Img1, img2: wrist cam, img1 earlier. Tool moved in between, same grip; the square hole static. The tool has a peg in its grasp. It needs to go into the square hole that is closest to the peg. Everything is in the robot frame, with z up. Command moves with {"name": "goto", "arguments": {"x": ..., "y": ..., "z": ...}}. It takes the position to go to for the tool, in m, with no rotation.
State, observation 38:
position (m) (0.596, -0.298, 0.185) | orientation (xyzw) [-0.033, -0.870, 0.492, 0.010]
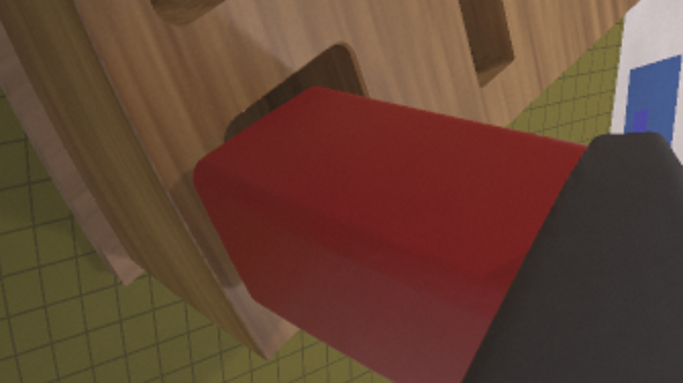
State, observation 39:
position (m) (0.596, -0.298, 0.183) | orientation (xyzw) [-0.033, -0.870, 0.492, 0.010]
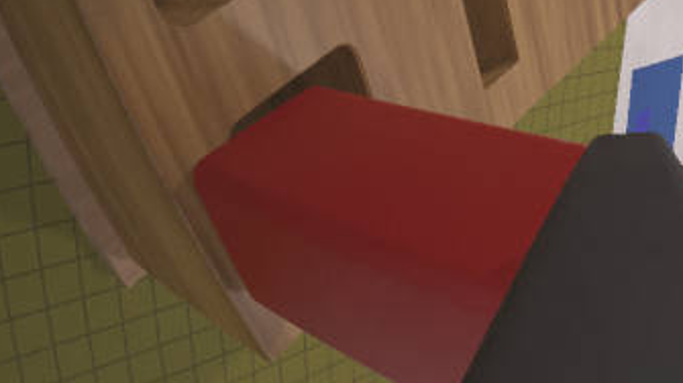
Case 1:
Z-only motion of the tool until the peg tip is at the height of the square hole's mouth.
{"name": "goto", "arguments": {"x": 0.596, "y": -0.298, "z": 0.180}}
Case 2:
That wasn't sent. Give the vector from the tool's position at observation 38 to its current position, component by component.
(0.000, 0.000, -0.002)
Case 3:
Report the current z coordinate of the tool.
0.183 m
